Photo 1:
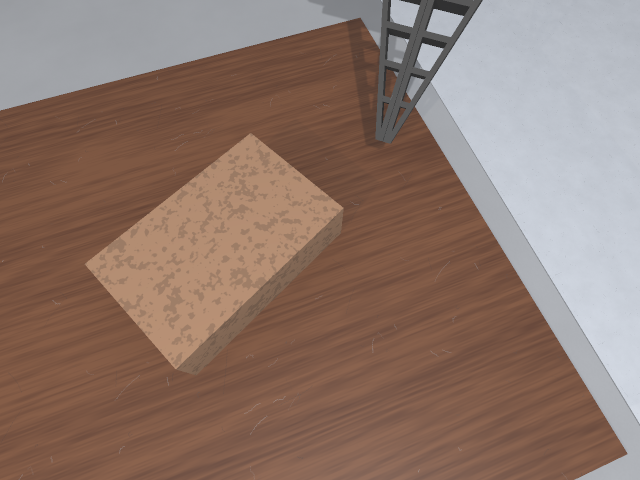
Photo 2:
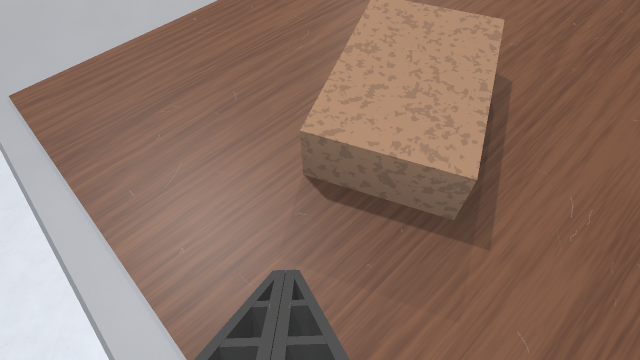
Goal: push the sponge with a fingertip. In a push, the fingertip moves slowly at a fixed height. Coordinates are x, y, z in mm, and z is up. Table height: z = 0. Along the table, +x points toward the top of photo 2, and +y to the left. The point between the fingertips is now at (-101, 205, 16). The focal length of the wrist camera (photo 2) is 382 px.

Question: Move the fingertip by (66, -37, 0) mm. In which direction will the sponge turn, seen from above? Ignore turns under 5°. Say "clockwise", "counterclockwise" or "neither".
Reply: neither
